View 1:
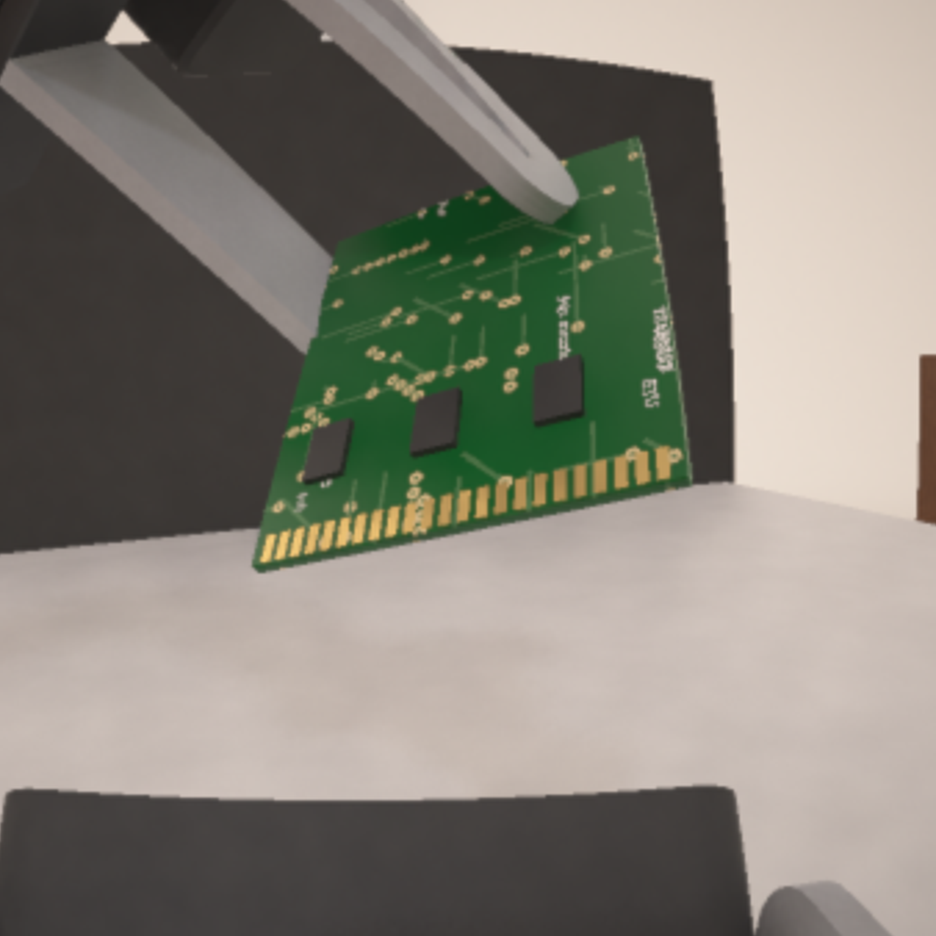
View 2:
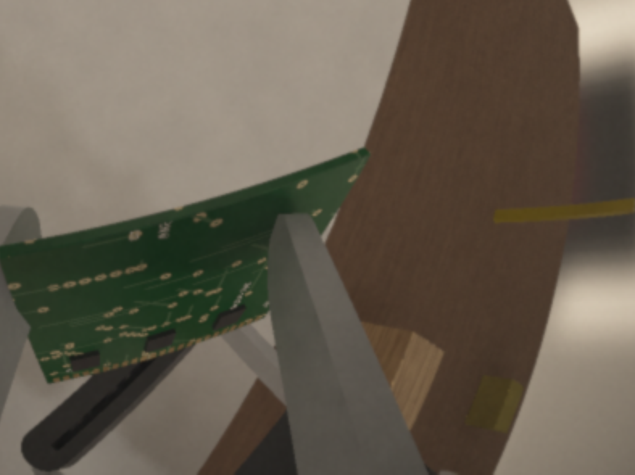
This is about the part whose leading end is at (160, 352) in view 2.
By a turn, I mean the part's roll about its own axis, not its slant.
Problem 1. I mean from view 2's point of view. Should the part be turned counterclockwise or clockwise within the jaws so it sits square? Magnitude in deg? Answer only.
23.1° clockwise
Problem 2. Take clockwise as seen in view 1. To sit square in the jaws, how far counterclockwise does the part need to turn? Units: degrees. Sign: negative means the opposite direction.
23.1
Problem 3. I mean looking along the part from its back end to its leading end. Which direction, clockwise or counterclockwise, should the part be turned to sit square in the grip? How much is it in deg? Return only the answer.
23.1° clockwise
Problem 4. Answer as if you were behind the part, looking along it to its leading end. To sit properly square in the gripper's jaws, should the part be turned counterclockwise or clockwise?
Clockwise
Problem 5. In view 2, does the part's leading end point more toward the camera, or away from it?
Away
